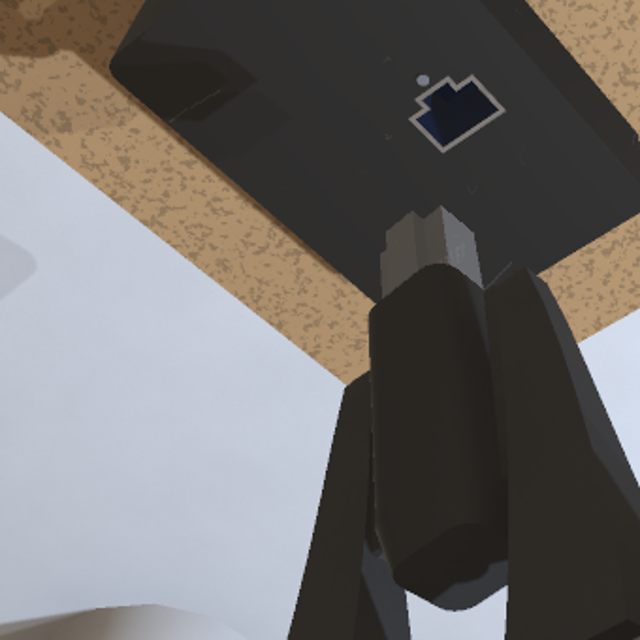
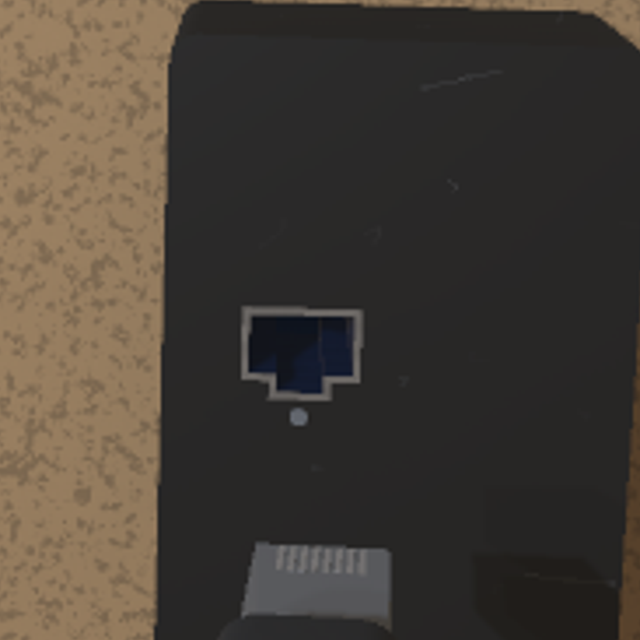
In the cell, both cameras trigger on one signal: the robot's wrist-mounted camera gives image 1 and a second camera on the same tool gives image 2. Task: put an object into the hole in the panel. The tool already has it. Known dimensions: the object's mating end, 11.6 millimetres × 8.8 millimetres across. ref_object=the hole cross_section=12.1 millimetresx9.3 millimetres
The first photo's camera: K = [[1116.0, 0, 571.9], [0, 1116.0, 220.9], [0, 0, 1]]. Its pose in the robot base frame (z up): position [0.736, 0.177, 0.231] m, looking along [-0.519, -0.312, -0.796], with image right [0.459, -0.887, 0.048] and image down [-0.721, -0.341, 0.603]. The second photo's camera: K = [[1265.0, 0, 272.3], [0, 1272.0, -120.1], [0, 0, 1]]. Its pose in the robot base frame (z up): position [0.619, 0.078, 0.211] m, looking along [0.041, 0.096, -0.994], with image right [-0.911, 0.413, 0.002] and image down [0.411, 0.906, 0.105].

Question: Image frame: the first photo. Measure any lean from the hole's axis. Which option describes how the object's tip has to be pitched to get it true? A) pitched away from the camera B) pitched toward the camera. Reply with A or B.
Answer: B
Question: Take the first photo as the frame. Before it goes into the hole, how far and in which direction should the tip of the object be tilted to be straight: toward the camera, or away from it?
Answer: 2° toward the camera
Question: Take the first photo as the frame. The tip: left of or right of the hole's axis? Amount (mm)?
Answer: left, 3.1 mm
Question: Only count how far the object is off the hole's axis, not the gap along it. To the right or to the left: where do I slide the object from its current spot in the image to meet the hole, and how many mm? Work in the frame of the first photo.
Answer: To the right, 3.1 mm
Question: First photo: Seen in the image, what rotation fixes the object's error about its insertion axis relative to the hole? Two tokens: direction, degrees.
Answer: clockwise 3
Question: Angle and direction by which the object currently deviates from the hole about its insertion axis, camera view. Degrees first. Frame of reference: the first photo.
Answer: 3° counterclockwise
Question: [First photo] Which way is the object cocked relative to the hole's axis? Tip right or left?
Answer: left
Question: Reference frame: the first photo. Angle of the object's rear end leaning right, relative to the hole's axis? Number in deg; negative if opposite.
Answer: 7
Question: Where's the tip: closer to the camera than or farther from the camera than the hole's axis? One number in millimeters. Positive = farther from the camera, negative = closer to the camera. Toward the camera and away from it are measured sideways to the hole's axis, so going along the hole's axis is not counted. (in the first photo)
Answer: -1.6
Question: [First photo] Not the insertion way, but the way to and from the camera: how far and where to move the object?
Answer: 1.6 mm farther from the camera
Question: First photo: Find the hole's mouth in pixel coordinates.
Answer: (457, 114)
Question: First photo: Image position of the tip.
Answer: (426, 242)
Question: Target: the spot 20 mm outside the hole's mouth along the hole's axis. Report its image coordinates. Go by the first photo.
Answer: (452, 183)
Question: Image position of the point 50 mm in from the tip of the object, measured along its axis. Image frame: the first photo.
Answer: (458, 531)
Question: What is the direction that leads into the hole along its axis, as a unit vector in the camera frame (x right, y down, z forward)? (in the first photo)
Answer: [-0.05, -0.60, 0.80]
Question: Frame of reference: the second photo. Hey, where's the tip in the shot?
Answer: (323, 582)
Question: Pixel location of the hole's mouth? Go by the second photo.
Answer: (301, 345)
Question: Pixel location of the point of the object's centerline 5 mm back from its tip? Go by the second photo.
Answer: (319, 618)
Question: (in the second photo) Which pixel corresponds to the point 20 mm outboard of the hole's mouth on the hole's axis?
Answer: (306, 439)
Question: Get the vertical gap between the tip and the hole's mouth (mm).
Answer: 36.9 mm
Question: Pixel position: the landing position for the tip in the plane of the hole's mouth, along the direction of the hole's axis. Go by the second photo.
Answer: (309, 372)
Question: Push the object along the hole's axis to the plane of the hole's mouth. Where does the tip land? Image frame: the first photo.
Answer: (439, 104)
